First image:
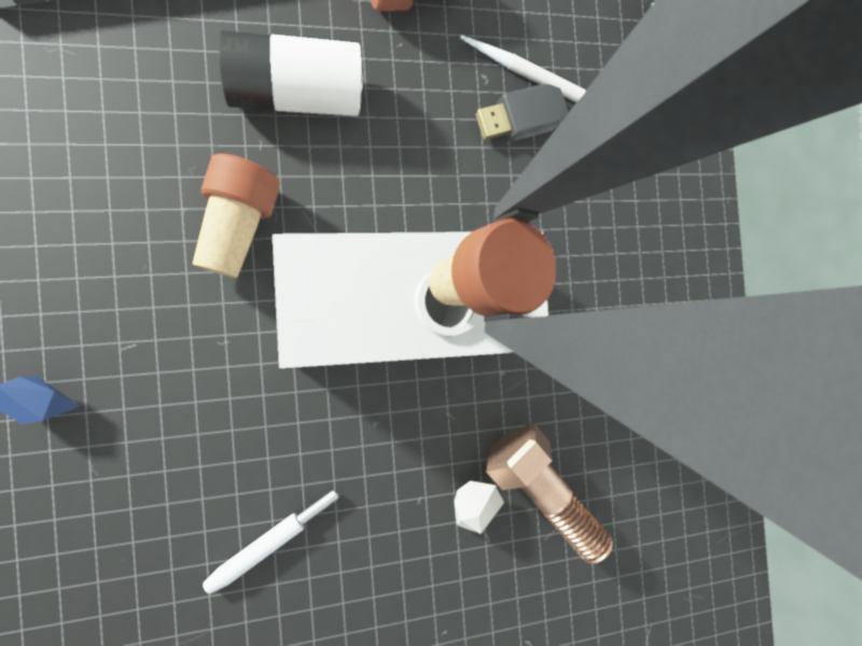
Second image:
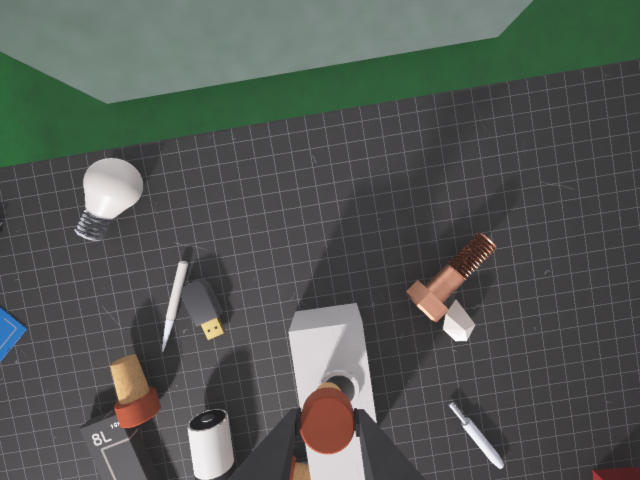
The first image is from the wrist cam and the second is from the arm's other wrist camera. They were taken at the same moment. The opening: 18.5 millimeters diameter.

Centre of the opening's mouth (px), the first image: (450, 301)
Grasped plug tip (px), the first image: (450, 281)
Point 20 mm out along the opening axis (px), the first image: (468, 296)
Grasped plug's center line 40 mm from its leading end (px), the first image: (516, 267)
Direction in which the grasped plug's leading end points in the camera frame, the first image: [-0.40, 0.02, 0.92]
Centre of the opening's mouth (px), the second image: (338, 391)
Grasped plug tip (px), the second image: (328, 396)
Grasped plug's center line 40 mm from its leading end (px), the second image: (327, 425)
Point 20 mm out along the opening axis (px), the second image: (340, 410)
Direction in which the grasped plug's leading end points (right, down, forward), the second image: [0.01, 0.13, 0.99]
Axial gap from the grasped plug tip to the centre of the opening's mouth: 3.5 mm
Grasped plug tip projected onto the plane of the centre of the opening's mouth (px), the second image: (328, 393)
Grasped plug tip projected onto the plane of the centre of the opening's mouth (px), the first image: (447, 282)

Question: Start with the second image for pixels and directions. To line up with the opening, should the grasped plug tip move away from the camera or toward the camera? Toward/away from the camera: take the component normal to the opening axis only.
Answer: Toward

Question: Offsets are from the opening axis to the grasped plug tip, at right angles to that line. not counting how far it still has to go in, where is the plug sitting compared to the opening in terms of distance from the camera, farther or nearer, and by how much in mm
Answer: farther, 1.4 mm

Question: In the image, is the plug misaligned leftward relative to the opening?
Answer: Yes

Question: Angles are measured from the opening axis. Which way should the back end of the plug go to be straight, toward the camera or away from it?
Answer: Away from the camera, by 10.5°.

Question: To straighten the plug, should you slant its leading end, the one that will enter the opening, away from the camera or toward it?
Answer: toward
